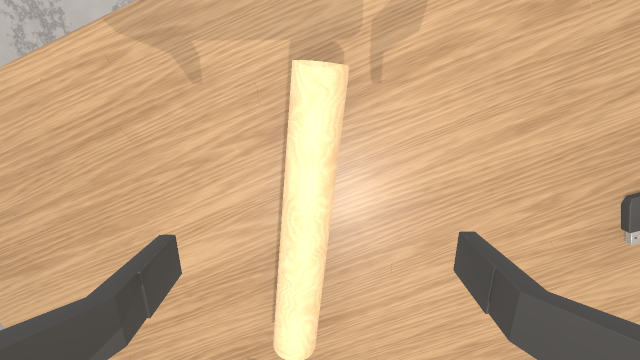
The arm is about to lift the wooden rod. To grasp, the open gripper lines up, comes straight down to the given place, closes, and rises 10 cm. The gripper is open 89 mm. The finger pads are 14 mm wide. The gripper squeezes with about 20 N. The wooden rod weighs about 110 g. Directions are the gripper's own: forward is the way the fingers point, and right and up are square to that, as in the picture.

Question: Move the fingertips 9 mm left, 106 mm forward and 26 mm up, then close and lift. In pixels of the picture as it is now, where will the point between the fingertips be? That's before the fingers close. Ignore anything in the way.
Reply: (301, 127)

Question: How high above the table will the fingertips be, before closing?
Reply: 15 mm

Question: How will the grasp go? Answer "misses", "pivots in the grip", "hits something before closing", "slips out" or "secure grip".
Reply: secure grip
